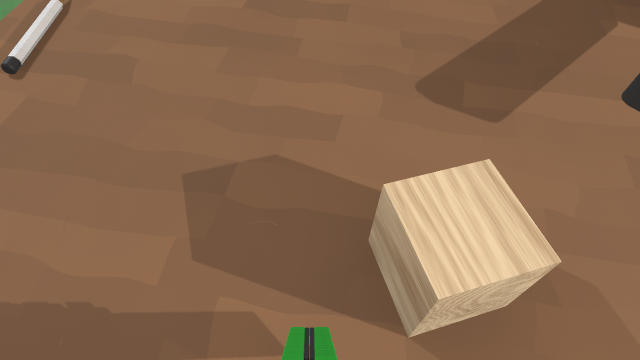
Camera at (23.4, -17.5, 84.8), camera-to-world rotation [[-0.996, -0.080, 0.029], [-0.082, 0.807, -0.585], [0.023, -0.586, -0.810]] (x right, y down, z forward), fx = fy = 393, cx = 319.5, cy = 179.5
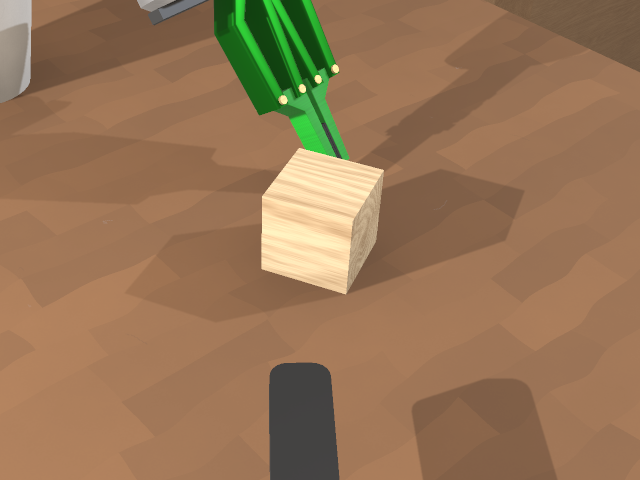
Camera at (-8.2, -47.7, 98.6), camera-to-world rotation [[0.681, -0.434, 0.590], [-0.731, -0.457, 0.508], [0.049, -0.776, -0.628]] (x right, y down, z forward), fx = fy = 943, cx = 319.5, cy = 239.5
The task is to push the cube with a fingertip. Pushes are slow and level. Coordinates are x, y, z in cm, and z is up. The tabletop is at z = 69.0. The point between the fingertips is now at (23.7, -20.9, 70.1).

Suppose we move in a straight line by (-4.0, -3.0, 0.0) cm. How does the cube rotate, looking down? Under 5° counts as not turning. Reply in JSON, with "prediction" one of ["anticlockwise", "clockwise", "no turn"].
{"prediction": "no turn"}
